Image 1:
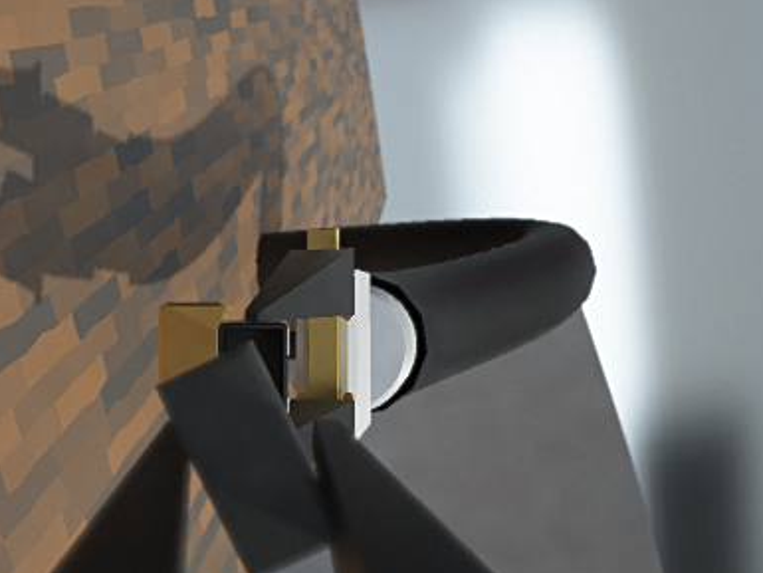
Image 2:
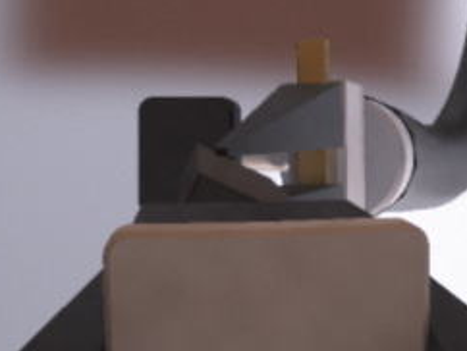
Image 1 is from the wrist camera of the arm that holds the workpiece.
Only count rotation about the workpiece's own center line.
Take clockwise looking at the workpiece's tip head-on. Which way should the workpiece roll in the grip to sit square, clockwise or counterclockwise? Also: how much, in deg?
26° counterclockwise

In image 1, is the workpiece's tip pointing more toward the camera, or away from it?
away

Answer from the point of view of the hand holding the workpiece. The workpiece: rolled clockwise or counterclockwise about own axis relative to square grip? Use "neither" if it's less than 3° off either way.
counterclockwise

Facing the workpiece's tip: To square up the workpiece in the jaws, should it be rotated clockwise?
no

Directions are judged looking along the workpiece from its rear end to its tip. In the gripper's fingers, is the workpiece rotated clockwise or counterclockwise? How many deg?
26° counterclockwise
